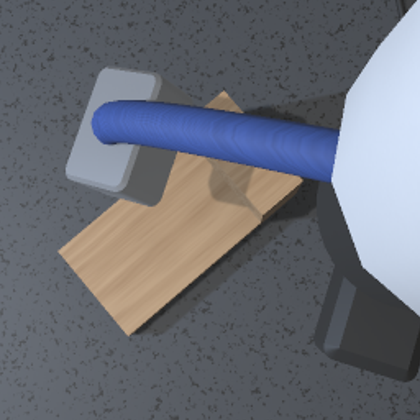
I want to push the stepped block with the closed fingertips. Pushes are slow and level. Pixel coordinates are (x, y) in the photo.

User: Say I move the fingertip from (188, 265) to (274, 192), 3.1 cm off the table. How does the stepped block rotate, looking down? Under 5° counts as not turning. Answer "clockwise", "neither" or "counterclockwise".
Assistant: counterclockwise
